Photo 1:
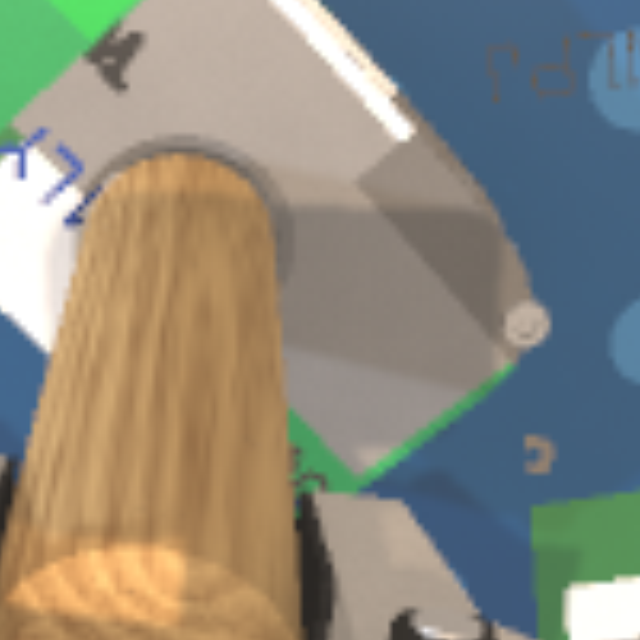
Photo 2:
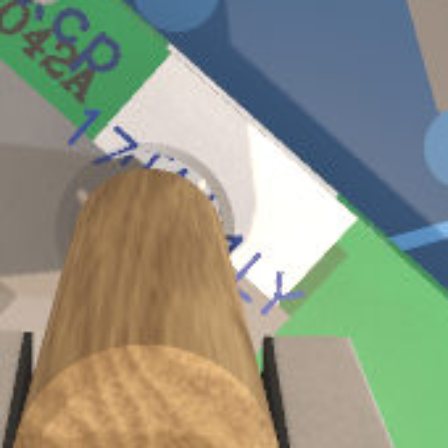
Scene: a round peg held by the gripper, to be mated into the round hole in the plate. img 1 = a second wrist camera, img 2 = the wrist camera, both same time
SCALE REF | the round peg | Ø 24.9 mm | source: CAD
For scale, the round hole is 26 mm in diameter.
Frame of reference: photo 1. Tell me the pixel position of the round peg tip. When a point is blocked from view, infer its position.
[179, 240]
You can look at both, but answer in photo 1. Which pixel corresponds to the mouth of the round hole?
[183, 241]
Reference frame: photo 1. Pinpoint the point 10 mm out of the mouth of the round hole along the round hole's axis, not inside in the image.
[181, 268]
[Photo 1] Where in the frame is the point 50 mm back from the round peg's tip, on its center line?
[164, 406]
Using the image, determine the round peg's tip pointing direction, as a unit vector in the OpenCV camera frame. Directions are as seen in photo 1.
[0.05, -0.53, 0.85]
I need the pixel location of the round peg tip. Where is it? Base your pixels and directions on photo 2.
[148, 240]
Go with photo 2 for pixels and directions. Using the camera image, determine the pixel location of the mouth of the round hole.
[145, 231]
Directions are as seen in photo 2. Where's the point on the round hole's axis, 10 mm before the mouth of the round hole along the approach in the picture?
[144, 244]
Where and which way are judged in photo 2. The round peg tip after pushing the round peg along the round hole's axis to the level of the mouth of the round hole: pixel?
[148, 237]
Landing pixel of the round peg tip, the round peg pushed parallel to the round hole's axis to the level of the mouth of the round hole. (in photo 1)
[179, 234]
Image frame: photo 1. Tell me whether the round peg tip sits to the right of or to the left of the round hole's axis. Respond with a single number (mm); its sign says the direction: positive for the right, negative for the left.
-0.6
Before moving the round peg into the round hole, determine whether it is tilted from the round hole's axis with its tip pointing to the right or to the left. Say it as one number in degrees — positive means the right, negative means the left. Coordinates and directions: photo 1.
0.0
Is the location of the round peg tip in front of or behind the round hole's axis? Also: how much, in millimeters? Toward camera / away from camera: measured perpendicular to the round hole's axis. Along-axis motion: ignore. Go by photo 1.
In front, 1.1 mm
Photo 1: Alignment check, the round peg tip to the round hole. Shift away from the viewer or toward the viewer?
Away
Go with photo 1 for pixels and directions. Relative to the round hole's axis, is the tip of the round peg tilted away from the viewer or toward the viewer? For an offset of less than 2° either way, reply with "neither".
neither
